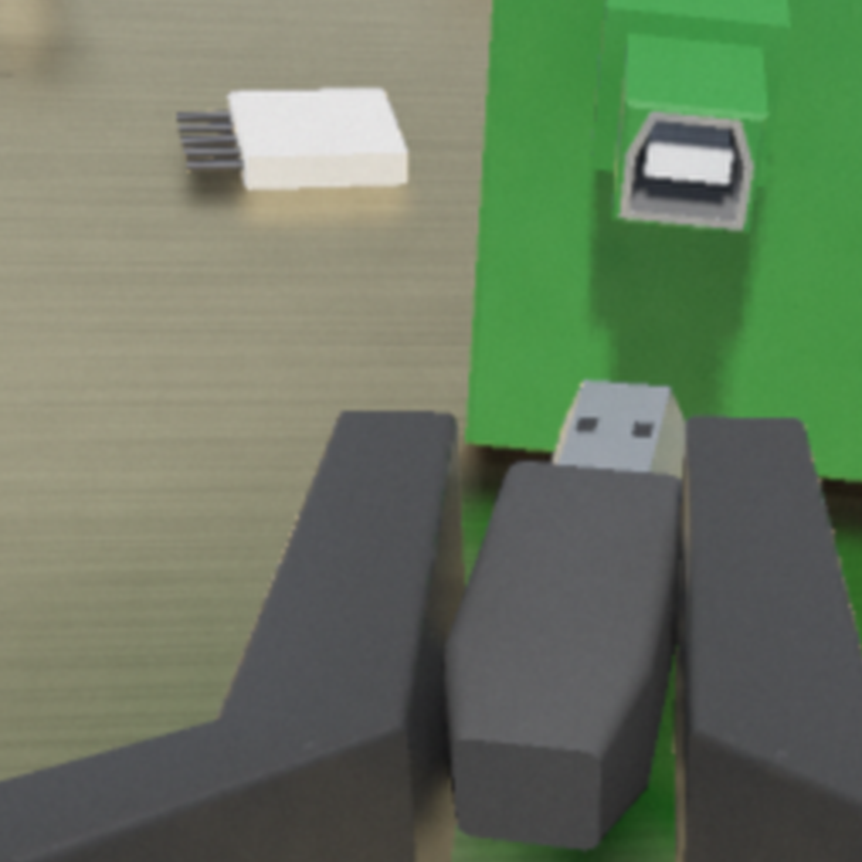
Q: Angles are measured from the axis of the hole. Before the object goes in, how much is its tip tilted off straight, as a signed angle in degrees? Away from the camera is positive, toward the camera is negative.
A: +3°
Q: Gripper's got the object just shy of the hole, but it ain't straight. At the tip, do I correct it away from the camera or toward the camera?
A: Toward
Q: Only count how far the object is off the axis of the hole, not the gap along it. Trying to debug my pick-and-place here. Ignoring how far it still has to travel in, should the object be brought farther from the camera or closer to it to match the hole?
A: Closer
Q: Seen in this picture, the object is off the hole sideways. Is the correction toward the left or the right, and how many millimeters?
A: Toward the right, 4 mm
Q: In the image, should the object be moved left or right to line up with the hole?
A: Right
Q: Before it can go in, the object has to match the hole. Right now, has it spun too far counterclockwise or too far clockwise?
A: counterclockwise
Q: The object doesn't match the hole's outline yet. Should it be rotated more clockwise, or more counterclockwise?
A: It should be rotated more clockwise.
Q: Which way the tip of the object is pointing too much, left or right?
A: It points too much to the right.
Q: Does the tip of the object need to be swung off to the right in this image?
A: No.
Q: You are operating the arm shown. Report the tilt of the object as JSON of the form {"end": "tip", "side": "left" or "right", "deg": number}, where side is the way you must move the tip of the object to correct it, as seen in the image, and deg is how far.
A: {"end": "tip", "side": "left", "deg": 7}
